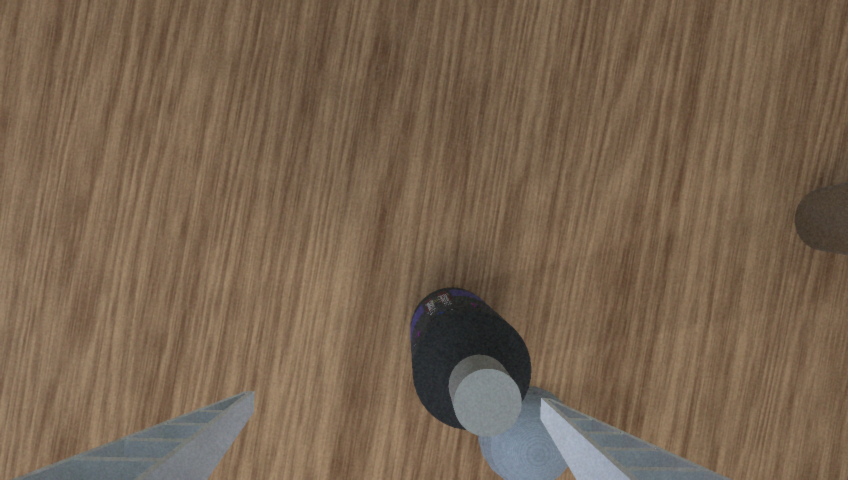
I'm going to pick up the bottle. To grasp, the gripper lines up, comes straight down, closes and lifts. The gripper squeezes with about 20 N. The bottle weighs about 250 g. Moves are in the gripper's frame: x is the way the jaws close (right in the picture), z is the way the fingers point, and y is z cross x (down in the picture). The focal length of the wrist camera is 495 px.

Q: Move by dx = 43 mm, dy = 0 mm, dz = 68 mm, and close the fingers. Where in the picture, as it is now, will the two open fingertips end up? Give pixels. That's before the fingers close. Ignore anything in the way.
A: [394, 353] and [591, 358]

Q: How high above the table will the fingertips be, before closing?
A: 132 mm

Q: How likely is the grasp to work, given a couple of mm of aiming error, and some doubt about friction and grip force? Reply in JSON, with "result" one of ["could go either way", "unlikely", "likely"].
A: {"result": "unlikely"}

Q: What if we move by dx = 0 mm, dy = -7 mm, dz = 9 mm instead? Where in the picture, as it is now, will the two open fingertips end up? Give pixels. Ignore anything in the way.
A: [262, 371] and [534, 378]

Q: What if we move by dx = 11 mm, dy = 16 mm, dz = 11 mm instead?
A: [296, 438] and [562, 443]

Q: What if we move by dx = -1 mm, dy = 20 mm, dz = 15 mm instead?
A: [262, 444] and [524, 449]

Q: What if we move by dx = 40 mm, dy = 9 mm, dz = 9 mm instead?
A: [381, 422] and [647, 428]

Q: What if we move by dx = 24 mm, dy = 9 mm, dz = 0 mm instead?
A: [330, 431] and [613, 437]
